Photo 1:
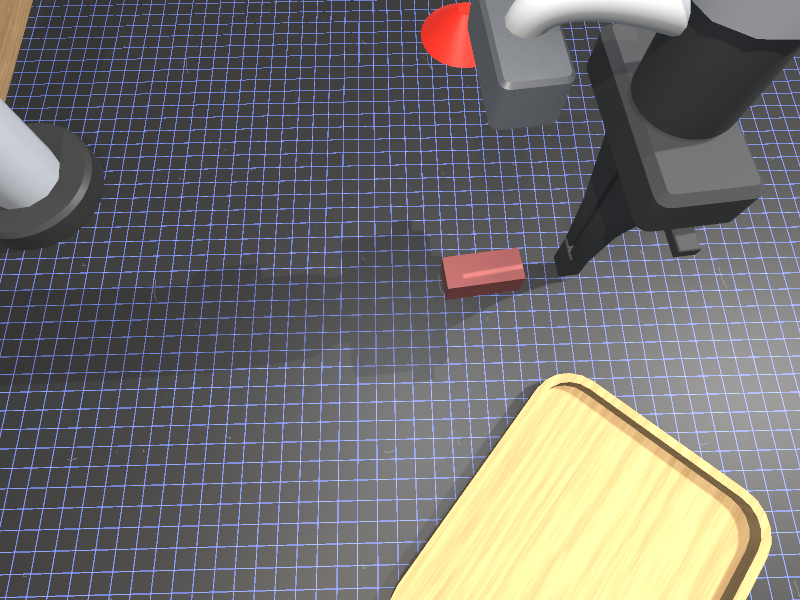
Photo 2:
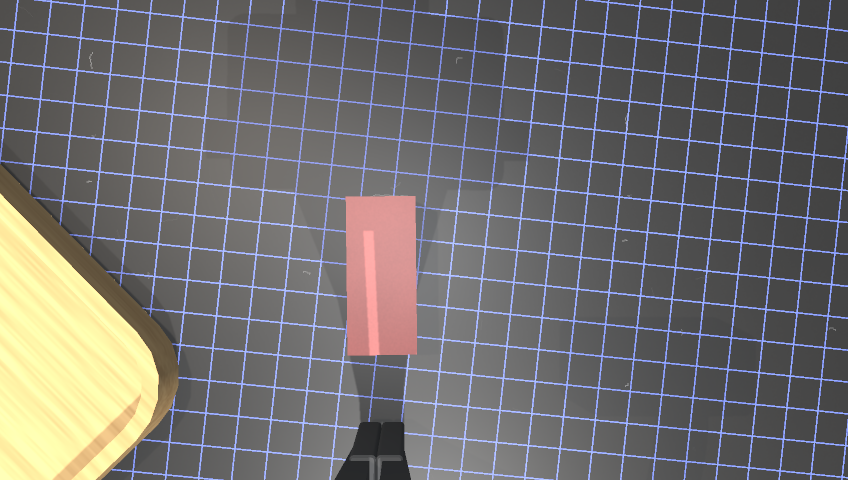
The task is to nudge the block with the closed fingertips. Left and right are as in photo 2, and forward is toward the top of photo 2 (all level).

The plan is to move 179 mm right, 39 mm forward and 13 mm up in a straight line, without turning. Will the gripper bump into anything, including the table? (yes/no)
no
